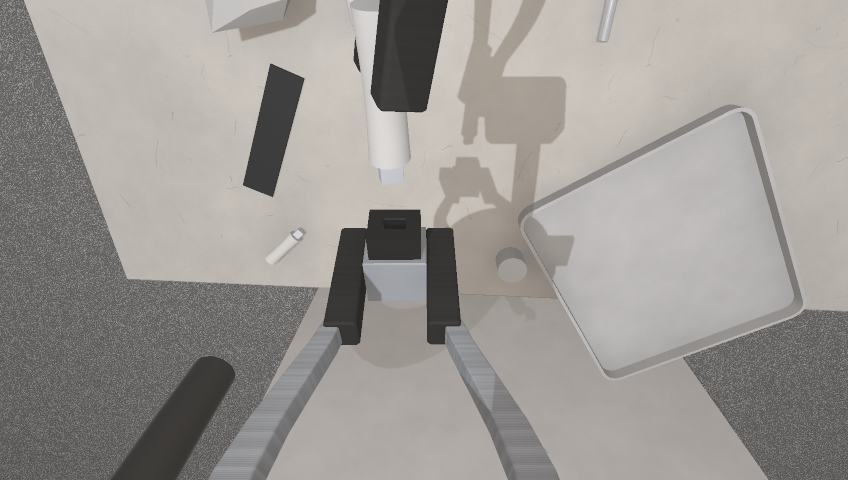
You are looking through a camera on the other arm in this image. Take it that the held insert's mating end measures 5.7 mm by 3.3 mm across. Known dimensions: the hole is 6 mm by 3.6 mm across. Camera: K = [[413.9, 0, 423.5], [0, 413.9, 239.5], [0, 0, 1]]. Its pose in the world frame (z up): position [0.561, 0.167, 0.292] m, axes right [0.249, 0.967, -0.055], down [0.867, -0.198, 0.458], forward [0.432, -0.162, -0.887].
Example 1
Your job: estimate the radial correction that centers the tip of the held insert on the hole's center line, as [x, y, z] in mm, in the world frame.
[1.8, 0.3, 5.1]
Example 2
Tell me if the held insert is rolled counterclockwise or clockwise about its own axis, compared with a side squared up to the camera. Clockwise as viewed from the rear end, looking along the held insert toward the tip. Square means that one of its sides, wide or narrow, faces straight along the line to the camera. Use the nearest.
Counterclockwise
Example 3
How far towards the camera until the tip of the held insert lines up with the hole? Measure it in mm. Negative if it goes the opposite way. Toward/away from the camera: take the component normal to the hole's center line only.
5
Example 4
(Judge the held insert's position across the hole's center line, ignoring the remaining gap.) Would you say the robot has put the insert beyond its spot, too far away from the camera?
Yes
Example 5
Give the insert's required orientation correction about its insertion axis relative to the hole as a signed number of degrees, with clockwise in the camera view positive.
18°
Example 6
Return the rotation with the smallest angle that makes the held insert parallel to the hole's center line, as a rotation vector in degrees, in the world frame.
[0, 0, -1]
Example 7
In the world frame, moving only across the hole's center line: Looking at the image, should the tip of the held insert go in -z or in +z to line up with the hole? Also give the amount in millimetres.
5 mm +z
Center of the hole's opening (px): [394, 223]
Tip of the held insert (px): [391, 180]
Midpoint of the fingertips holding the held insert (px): [387, 85]
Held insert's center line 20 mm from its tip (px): [385, 106]
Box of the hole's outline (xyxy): [382, 219, 406, 228]
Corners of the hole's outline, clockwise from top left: [383, 219], [406, 219], [405, 228], [382, 228]
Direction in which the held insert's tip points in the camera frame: [0.01, 0.70, 0.71]
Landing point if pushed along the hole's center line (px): [393, 210]
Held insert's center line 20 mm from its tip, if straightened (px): [386, 106]
